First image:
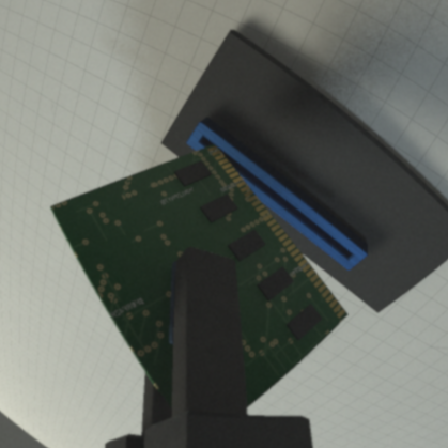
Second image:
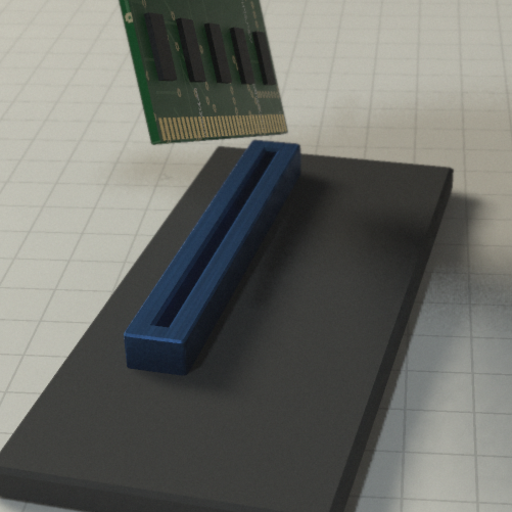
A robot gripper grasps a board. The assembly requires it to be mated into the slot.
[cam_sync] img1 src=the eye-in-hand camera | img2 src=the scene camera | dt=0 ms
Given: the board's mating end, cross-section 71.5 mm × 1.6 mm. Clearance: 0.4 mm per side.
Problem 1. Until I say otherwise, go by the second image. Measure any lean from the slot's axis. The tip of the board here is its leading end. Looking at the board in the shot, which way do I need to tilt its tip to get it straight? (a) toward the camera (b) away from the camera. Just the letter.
b
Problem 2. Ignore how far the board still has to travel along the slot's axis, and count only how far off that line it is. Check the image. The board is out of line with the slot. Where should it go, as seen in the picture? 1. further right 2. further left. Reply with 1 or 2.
2
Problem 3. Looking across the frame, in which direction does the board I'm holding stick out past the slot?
To the right.
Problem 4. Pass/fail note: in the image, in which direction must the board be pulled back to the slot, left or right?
Left
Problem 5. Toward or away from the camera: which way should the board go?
Away from the camera
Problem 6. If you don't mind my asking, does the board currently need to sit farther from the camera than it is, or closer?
farther
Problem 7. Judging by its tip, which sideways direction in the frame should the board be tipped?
Left
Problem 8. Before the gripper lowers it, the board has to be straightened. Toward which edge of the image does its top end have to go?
Right
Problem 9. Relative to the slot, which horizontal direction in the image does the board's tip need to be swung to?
Left
